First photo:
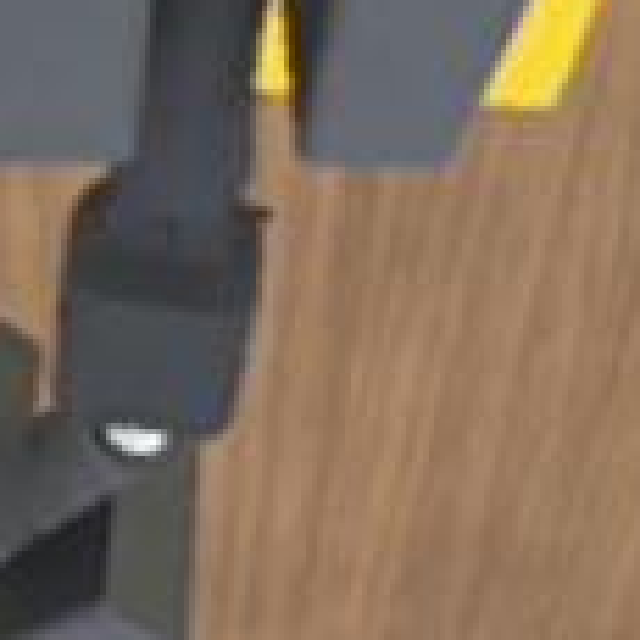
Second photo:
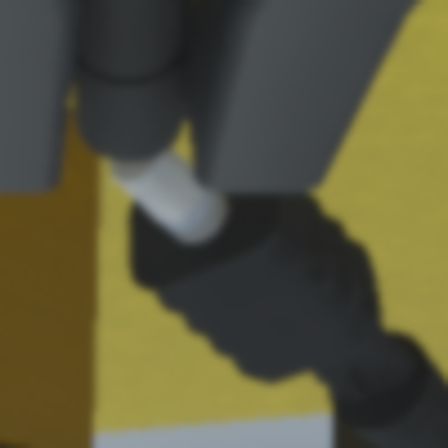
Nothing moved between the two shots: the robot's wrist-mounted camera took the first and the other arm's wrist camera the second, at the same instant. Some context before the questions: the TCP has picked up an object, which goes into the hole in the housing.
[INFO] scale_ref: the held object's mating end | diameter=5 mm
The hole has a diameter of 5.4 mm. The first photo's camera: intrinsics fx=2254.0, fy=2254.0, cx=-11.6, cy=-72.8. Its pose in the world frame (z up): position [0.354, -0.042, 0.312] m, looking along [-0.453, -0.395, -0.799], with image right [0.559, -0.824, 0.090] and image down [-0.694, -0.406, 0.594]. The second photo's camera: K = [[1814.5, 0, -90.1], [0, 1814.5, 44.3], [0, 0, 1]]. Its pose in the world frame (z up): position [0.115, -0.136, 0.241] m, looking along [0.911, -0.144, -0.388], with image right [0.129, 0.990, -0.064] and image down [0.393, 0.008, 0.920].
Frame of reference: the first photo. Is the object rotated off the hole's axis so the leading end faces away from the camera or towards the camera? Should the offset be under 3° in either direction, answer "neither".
away
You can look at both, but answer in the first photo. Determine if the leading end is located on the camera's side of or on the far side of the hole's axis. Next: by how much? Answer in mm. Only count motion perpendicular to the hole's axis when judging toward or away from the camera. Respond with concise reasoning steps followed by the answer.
The first photo: leading end at (137, 423), hole at (120, 423)
The second photo: leading end at (134, 155), hole at (130, 120)
Let g be the gap along the axis, d the offset away from the first photo's camera, and s the offset downward in the first photo
s ≈ 0.8 mm
In the first photo it looks 1.1 mm out along the axis: 0.71 g + 0.7 d = 1.1
In the second photo it looks 2.8 mm out along the axis: 0.57 g - 0.59 d + 0.57 s = 2.8
Solving: g = 2.8 mm, d = -1.3 mm
Answer: camera's side, 1.3 mm
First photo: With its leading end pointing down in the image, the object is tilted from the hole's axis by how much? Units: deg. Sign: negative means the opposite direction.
20
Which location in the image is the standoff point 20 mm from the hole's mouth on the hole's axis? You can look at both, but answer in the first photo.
(278, 320)
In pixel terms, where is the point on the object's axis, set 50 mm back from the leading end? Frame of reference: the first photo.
(193, 60)
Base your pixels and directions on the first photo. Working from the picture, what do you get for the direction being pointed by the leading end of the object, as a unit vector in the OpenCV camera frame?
[-0.02, 0.63, 0.78]
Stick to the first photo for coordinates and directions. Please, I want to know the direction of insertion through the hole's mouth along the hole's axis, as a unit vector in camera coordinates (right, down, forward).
[-0.56, 0.53, 0.63]
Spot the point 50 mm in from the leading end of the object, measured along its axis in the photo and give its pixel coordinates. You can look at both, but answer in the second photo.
(431, 428)
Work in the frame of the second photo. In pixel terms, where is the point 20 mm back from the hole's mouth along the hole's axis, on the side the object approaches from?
(133, 252)
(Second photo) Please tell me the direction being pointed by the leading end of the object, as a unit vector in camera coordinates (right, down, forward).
[-0.63, -0.55, -0.55]
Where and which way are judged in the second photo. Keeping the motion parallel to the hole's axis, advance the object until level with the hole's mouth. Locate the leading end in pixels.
(134, 135)
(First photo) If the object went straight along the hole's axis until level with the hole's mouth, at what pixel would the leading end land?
(116, 437)
